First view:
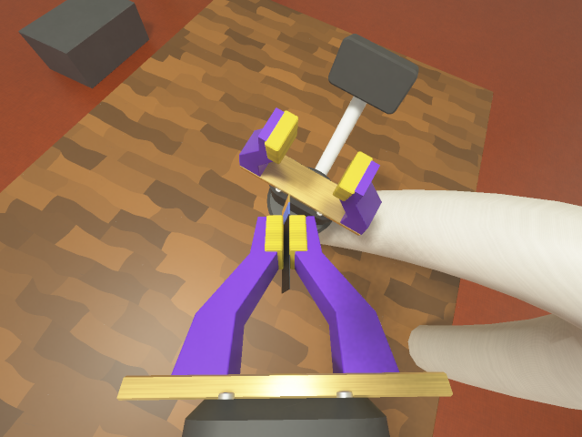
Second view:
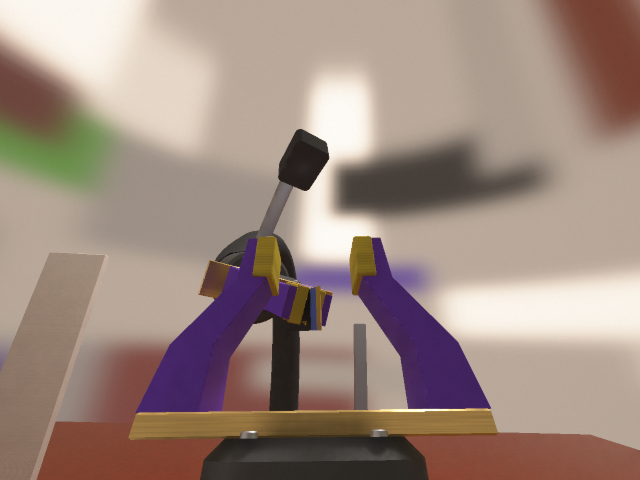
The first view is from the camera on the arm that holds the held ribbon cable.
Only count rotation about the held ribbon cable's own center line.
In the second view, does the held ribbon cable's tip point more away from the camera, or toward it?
toward

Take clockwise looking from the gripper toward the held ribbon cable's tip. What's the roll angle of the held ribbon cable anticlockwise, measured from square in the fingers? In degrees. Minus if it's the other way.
-11

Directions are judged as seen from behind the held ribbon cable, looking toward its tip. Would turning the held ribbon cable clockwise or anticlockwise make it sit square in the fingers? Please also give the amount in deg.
anticlockwise, 11°
